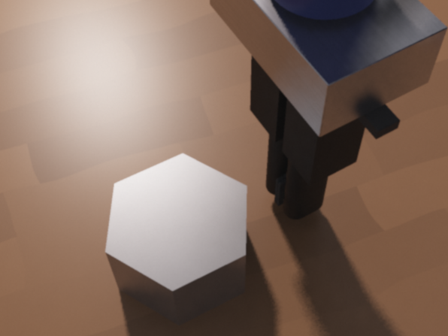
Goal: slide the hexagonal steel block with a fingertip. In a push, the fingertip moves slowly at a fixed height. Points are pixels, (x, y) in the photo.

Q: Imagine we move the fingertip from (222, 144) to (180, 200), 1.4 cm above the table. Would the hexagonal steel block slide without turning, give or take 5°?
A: No.
